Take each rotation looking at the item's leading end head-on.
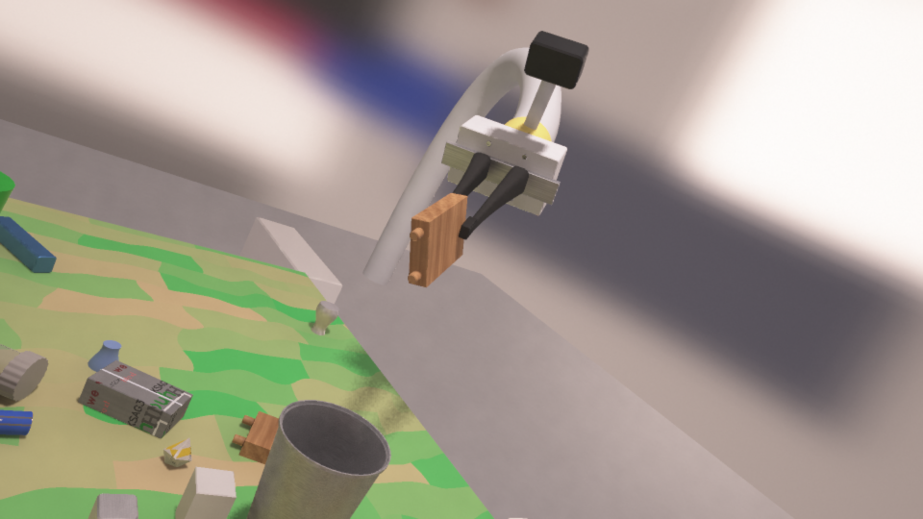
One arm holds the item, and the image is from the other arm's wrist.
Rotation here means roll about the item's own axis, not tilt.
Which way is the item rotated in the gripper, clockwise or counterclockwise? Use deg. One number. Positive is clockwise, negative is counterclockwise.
-12

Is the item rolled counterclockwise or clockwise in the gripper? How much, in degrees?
counterclockwise, 12 deg
